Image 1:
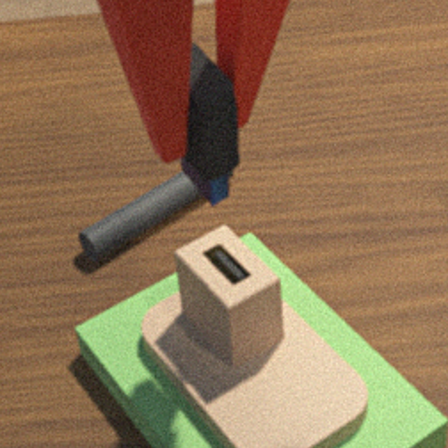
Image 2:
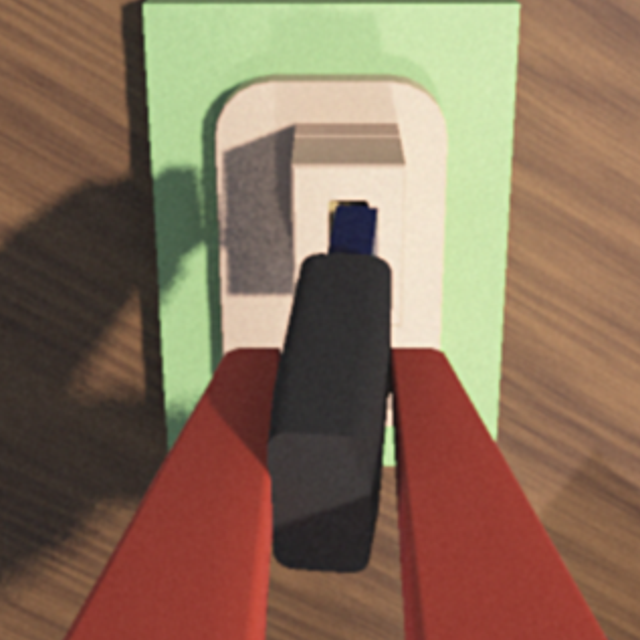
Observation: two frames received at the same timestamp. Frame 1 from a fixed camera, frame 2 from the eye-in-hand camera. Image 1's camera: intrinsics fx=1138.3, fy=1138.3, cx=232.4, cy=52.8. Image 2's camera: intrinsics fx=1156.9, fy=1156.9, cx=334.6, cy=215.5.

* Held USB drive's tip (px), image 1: [205, 183]
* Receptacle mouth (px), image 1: [226, 264]
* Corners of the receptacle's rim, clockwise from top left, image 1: [200, 253], [219, 242], [252, 275], [233, 286]
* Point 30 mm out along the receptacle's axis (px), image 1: [216, 159]
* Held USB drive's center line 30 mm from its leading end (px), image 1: [198, 93]
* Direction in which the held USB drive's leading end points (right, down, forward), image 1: [0.02, 0.67, 0.75]
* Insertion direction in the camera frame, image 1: [0.06, 0.81, 0.58]
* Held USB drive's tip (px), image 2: [356, 253]
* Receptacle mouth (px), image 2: [348, 248]
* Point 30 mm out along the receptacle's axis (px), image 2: [351, 360]
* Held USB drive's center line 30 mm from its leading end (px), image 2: [327, 451]
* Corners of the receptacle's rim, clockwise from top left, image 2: [327, 200], [369, 200], [368, 295], [327, 295]
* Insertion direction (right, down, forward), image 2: [0.00, -0.34, 0.94]
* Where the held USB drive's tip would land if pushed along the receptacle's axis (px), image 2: [354, 196]
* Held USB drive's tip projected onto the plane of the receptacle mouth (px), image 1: [211, 245]
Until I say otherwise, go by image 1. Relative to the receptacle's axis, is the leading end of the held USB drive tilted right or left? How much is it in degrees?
Left, 1 degree
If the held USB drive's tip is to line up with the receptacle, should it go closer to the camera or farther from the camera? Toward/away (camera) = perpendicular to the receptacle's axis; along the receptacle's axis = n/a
Closer
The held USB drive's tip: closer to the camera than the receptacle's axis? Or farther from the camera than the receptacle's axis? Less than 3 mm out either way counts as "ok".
Farther
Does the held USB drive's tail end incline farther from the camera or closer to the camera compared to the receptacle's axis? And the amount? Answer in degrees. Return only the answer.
Closer, 13 degrees
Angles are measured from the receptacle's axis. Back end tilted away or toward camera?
toward
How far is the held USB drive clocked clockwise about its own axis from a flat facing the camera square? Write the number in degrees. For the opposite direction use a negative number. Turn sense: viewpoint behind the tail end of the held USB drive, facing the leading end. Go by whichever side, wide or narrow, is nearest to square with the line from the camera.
-31
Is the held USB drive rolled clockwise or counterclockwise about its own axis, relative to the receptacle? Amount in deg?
0 degrees
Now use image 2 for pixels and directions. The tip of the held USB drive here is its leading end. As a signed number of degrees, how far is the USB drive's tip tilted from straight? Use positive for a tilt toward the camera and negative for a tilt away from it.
+12°
